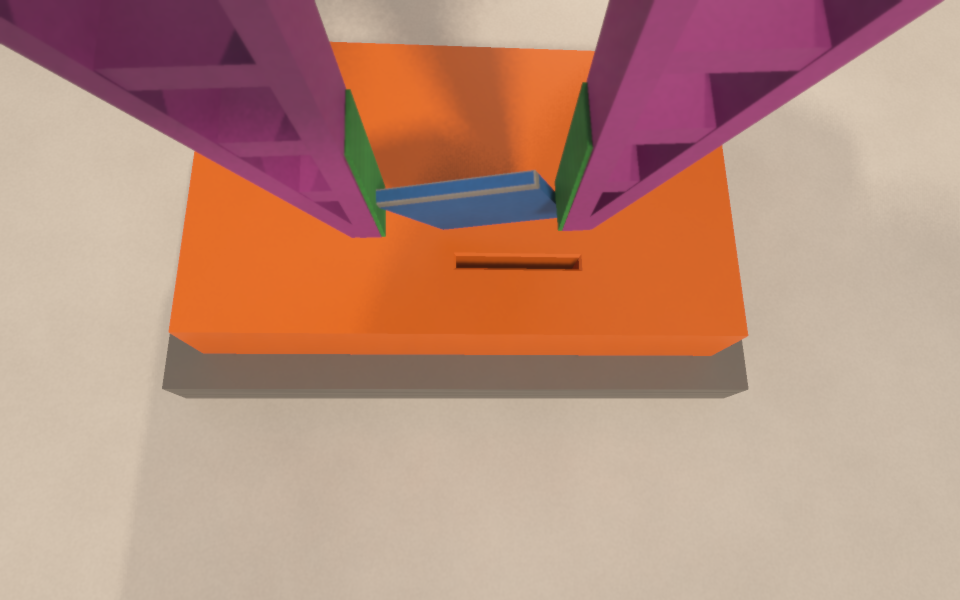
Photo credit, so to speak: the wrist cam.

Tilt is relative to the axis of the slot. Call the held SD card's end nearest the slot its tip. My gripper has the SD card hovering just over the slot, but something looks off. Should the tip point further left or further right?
Further left.

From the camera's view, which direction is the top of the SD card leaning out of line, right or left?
Left

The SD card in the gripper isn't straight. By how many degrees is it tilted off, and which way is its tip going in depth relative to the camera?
21°, tip away from the camera

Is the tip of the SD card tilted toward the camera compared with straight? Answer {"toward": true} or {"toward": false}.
{"toward": false}

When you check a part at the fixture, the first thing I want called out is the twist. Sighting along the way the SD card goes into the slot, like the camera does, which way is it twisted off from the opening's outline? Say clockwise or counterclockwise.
counterclockwise

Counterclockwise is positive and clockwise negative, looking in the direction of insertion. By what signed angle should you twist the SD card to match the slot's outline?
-2°

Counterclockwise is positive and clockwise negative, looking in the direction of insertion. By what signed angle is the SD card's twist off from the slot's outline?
+2°

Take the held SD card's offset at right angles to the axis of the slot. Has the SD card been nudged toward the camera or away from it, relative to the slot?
Away from it

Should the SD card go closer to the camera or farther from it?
Closer

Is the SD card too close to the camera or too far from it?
Too far

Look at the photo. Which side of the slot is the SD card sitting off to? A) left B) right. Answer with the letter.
A

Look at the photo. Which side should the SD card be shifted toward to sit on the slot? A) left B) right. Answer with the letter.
B

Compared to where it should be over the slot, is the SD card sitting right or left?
left
